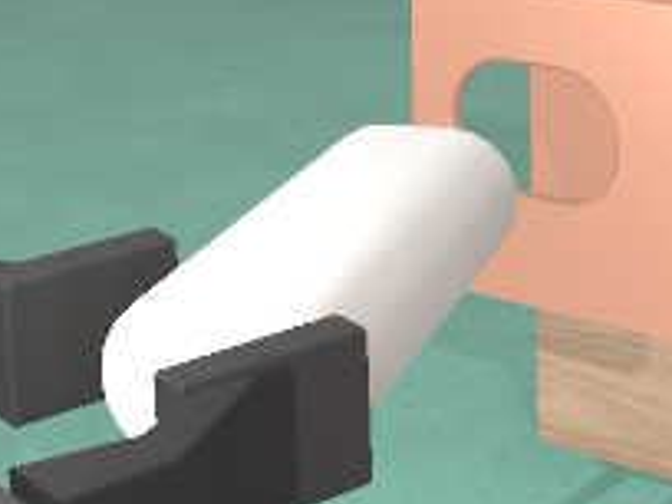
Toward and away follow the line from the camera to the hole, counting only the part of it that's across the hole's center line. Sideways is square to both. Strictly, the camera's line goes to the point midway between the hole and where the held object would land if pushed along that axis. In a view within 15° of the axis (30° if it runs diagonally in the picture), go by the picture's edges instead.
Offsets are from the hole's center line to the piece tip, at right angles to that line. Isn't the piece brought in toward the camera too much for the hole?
No
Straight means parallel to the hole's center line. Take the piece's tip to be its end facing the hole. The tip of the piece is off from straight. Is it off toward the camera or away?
away
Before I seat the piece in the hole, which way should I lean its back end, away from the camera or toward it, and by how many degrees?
Away from the camera, by 20 degrees.
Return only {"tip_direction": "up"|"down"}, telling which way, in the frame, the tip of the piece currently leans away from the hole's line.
{"tip_direction": "up"}
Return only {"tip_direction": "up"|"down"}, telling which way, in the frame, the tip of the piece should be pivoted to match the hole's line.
{"tip_direction": "down"}
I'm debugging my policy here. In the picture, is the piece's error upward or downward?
Downward
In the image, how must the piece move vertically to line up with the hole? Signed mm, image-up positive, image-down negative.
+3 mm
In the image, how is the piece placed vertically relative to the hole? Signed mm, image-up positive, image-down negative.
-3 mm
